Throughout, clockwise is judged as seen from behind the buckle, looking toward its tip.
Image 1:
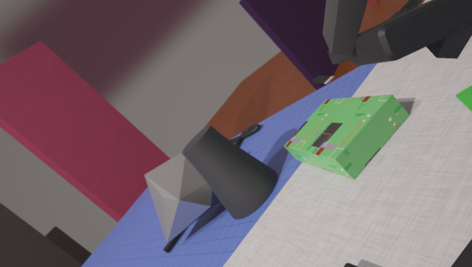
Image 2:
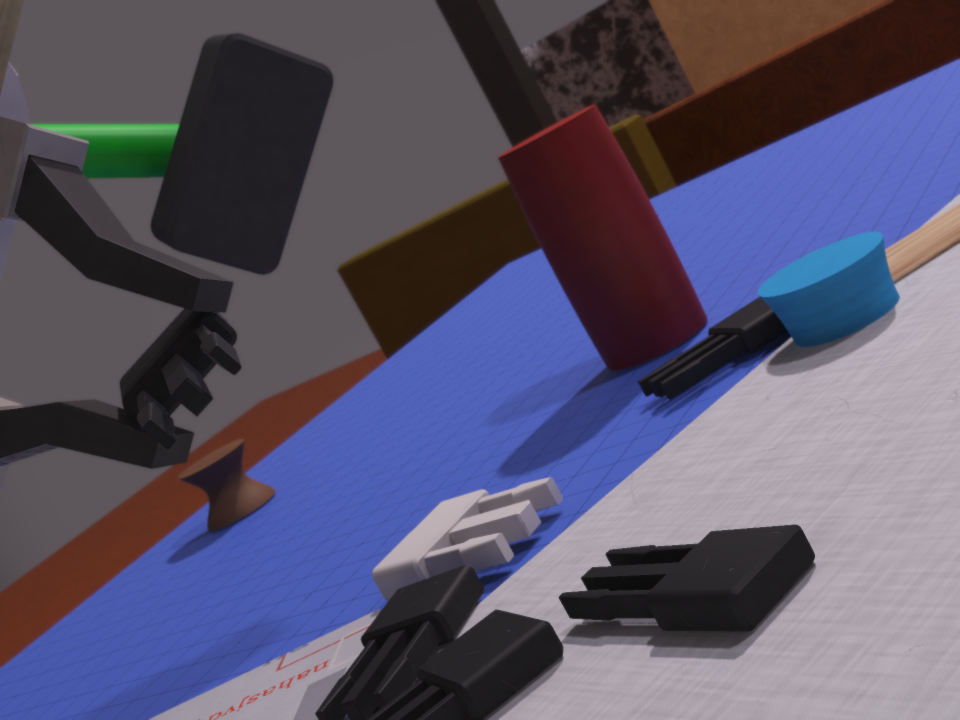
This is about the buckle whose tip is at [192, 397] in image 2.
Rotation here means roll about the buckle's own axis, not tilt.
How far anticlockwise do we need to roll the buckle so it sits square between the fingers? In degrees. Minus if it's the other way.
-27.3

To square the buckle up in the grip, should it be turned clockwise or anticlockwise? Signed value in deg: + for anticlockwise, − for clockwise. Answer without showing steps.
-27.3
